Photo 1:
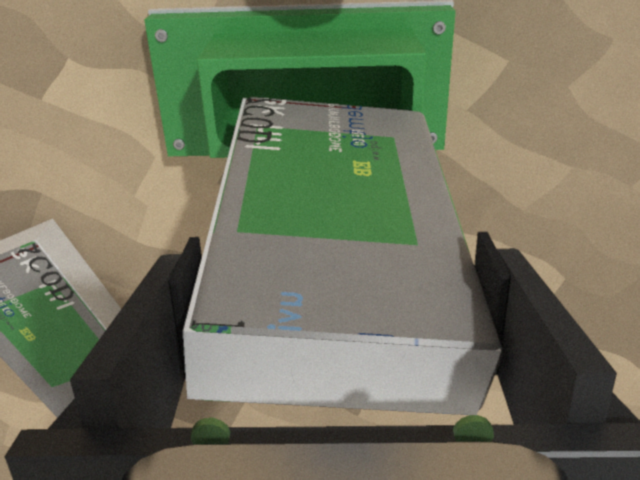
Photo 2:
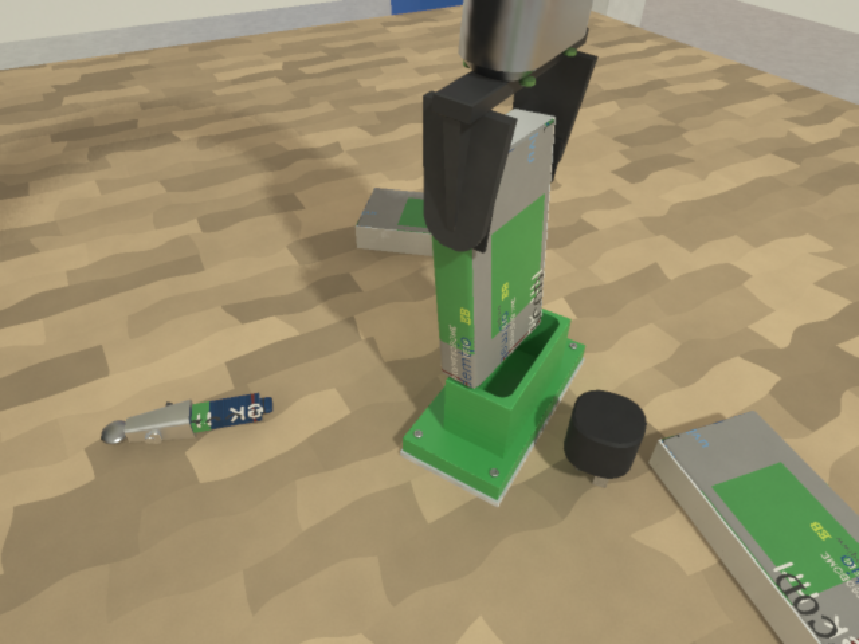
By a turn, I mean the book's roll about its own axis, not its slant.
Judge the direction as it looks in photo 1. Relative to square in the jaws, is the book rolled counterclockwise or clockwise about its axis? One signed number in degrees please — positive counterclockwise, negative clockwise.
-7.0
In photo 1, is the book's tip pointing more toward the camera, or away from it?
Away
